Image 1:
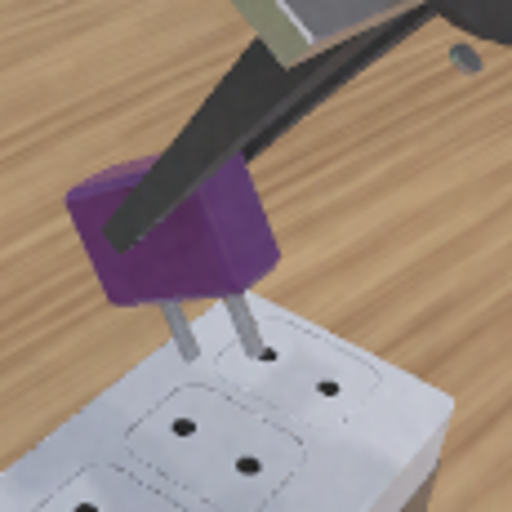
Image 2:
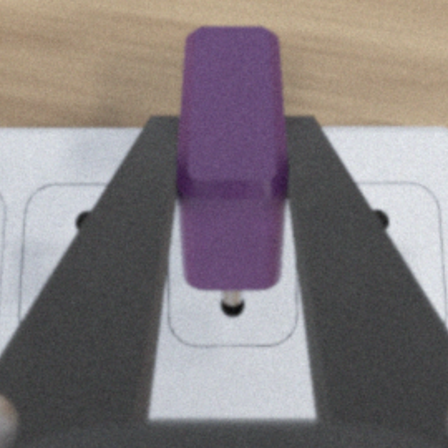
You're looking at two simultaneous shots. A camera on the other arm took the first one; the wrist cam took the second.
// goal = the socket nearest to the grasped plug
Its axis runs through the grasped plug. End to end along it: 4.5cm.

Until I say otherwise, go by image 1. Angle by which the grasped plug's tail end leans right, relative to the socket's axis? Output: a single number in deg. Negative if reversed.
-27
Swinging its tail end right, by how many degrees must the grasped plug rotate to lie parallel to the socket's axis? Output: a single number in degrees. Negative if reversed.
27
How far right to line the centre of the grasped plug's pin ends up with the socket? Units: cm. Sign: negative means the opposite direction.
0.0
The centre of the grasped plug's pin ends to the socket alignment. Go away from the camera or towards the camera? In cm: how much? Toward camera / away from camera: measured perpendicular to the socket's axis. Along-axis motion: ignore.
0.0 cm
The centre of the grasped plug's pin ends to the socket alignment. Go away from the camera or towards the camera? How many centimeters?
0.0 cm
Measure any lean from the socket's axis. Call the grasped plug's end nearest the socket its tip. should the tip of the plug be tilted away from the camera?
yes
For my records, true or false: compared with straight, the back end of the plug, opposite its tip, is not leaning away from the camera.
False
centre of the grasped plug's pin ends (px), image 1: (224,357)
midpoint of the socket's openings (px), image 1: (215,446)
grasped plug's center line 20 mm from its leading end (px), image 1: (188,273)
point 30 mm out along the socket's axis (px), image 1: (225,348)
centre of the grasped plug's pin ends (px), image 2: (232,255)
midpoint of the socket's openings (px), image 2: (232,262)
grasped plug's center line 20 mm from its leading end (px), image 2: (232,191)
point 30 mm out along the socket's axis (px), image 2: (232,256)
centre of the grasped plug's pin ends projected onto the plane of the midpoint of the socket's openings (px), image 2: (232,261)
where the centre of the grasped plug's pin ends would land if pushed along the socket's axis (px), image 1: (214,445)
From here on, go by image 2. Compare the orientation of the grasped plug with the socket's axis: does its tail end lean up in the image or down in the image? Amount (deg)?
up, 32°
